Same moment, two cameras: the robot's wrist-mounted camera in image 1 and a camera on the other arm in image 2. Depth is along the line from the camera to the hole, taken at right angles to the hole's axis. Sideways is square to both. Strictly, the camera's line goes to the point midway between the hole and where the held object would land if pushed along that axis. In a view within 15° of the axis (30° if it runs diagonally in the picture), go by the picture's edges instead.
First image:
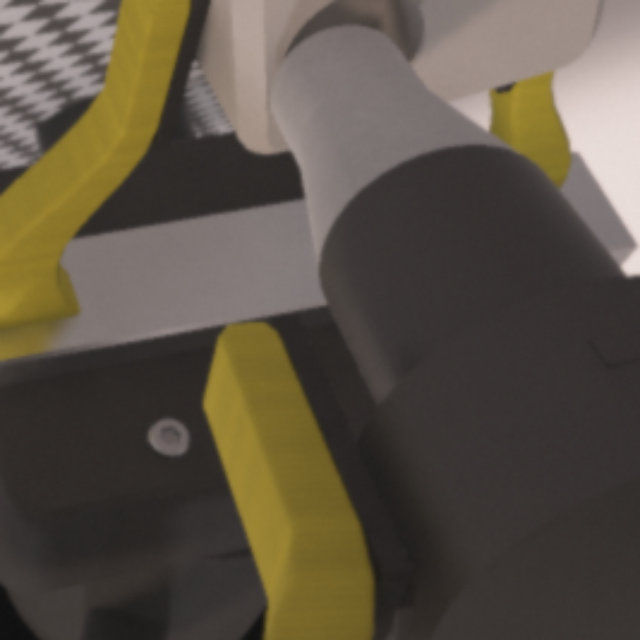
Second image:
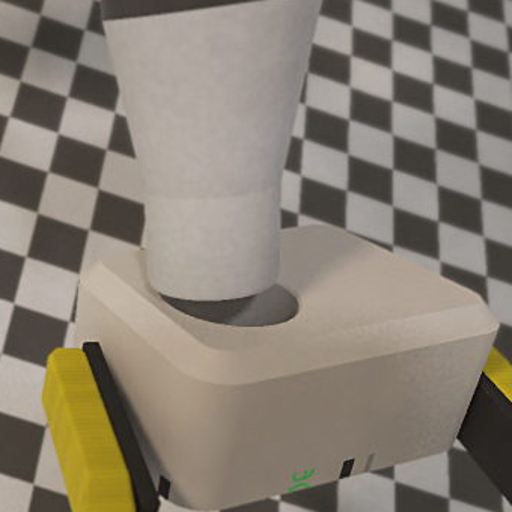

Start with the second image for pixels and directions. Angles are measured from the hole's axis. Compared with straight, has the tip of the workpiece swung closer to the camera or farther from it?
closer

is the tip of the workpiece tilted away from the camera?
no

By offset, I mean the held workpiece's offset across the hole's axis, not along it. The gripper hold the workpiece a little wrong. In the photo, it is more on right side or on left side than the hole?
Left side

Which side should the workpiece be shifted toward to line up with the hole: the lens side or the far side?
the far side

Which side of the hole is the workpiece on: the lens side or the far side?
the lens side

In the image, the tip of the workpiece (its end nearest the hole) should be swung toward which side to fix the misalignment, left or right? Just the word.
left

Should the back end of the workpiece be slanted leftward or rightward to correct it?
It should be slanted rightward.
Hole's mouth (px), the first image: (354, 52)
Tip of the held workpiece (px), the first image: (334, 83)
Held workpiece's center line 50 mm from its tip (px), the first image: (611, 522)
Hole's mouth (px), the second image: (228, 293)
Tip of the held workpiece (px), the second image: (212, 279)
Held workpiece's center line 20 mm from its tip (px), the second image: (209, 54)
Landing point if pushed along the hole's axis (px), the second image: (208, 301)
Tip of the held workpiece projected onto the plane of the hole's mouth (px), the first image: (324, 67)
